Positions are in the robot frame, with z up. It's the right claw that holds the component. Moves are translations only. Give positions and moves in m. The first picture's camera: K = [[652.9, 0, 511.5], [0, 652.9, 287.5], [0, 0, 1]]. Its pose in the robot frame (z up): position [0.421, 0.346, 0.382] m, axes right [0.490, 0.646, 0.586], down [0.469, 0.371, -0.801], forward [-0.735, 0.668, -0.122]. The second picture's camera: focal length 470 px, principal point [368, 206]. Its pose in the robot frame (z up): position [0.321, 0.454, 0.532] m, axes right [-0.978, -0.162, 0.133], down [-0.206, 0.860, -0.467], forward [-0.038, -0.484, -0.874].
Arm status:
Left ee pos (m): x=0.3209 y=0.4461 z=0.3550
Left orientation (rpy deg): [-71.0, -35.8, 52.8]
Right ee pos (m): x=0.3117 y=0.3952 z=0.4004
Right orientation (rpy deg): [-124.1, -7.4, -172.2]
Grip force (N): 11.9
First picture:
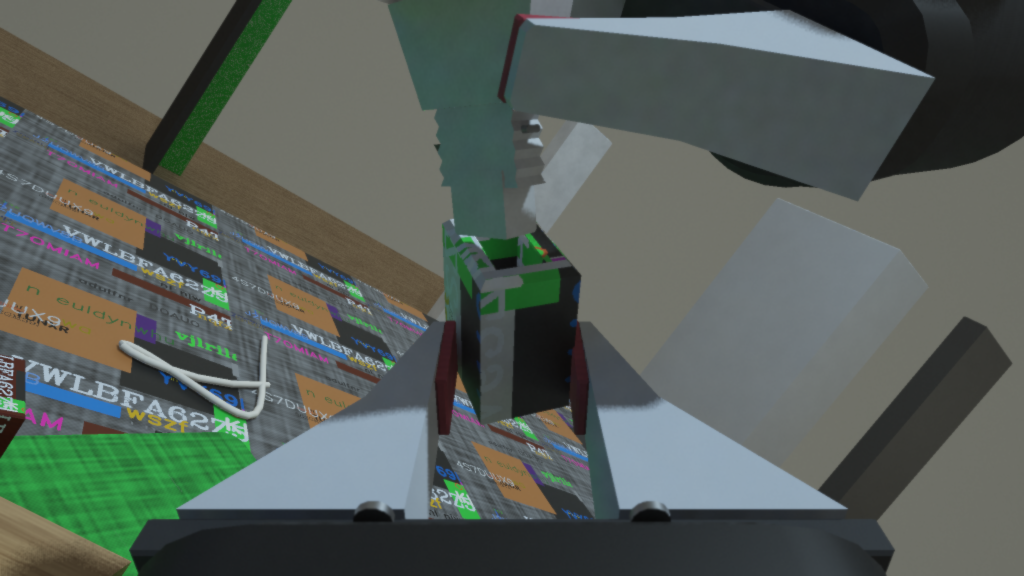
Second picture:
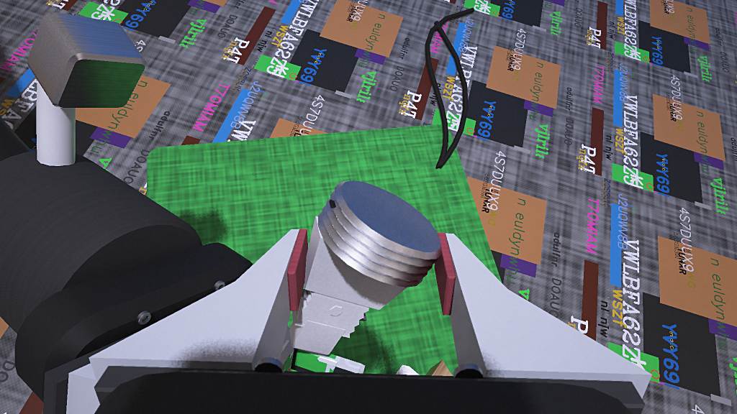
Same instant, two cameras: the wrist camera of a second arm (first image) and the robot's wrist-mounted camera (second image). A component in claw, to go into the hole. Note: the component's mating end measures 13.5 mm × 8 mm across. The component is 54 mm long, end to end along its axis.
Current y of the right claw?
0.3952
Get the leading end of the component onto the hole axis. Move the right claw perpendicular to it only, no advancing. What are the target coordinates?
x=0.3095 y=0.3983 z=0.4031
